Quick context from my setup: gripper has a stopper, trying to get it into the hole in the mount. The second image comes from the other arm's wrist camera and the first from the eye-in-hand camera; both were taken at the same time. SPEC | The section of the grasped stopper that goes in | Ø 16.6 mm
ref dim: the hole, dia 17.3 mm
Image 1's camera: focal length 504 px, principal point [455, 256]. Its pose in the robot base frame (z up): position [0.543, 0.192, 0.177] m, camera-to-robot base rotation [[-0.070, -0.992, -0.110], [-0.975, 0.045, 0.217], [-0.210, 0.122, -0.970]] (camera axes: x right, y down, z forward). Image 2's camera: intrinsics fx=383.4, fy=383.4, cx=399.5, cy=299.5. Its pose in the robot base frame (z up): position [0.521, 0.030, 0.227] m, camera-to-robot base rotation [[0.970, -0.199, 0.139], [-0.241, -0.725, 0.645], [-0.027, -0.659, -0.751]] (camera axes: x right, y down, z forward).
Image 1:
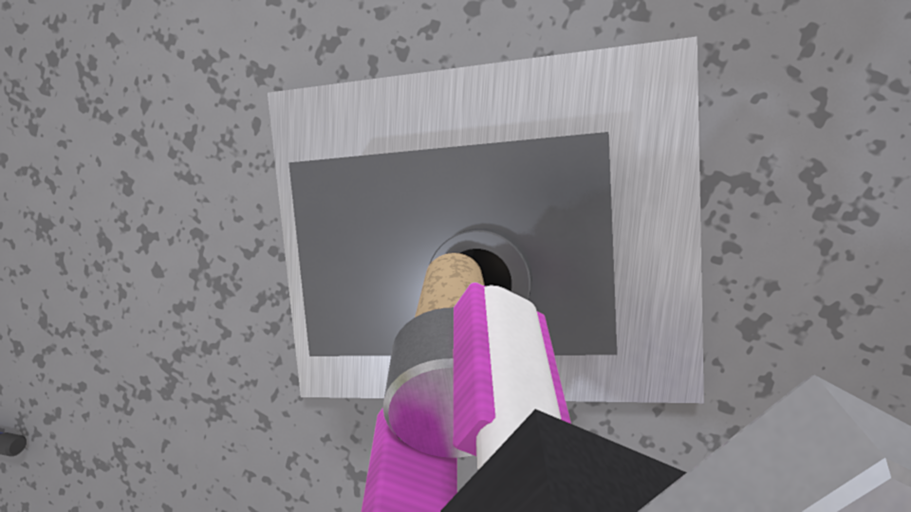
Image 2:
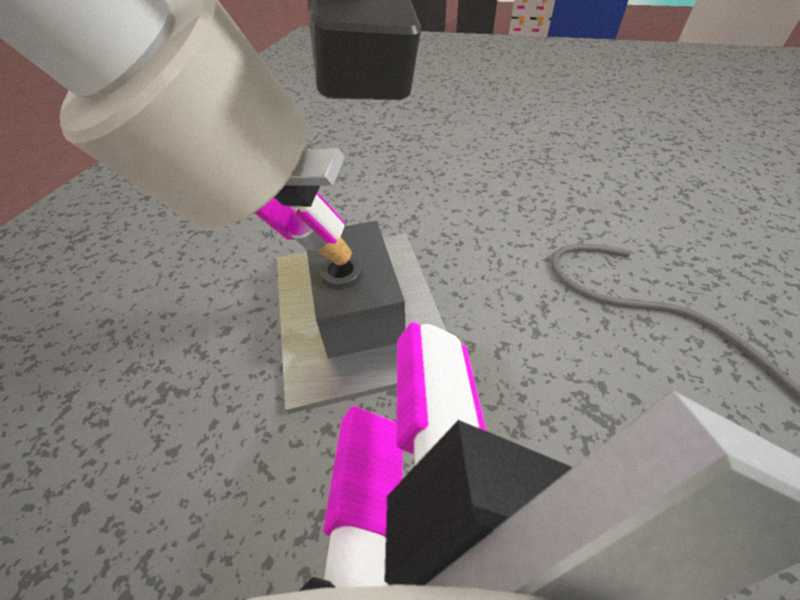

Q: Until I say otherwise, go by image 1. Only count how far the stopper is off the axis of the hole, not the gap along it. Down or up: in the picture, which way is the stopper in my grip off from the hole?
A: up
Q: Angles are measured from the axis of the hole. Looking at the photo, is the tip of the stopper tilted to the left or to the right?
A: To the left.
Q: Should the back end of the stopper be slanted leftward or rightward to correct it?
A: It should be slanted leftward.
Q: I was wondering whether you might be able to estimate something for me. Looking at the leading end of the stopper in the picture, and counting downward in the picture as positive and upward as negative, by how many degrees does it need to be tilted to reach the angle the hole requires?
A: +24°
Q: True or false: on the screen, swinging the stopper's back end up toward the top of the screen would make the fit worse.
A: False
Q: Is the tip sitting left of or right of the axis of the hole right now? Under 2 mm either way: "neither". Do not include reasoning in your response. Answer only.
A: left
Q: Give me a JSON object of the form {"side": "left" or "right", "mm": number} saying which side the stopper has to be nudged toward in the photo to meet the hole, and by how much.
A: {"side": "right", "mm": 4.5}
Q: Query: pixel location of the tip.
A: [453, 277]
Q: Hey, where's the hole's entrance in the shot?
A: [477, 282]
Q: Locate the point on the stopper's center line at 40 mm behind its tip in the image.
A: [452, 407]
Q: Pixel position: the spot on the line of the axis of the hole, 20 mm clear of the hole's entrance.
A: [461, 299]
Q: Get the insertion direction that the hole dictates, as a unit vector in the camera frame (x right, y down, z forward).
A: [0.21, -0.12, 0.97]
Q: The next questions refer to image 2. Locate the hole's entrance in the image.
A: [340, 268]
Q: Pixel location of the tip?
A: [342, 255]
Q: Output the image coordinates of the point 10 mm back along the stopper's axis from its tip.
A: [334, 248]
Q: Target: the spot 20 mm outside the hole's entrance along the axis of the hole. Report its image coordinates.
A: [335, 244]
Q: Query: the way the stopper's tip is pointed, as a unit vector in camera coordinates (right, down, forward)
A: [0.39, 0.39, 0.84]
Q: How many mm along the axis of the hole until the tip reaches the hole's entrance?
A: 6.6 mm
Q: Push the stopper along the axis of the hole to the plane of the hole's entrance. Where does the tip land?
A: [343, 263]
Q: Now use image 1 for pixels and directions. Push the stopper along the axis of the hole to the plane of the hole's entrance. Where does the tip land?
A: [459, 272]
